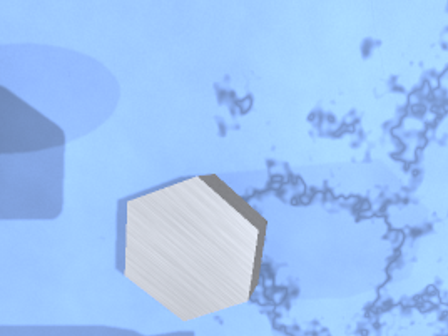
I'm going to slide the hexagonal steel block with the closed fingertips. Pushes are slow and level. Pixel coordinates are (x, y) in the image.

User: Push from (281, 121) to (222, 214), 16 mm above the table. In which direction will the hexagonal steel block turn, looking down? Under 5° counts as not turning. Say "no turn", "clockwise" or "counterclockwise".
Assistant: no turn
